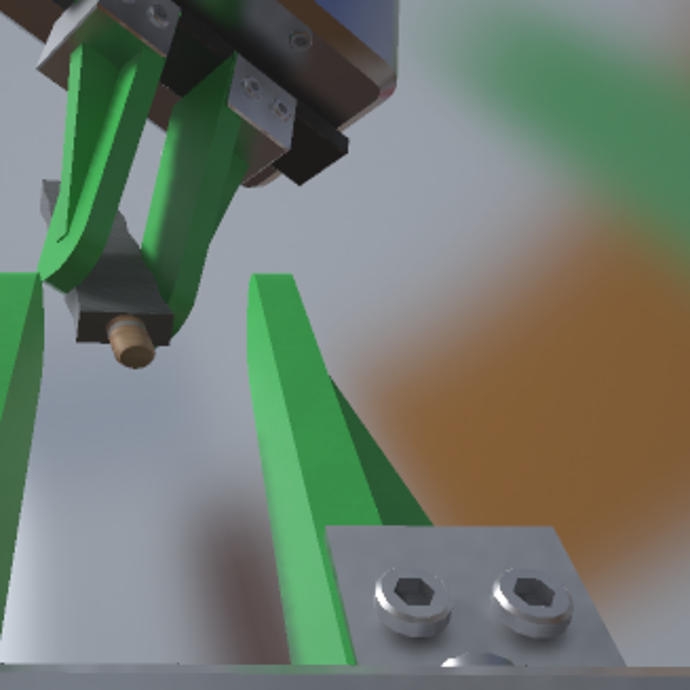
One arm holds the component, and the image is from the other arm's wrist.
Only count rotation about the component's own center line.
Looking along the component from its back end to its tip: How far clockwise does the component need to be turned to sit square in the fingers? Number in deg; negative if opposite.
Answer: -30
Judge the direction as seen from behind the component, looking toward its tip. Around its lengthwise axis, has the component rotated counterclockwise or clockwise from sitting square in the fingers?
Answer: clockwise
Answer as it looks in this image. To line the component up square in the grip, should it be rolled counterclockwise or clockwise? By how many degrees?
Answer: clockwise, 30°
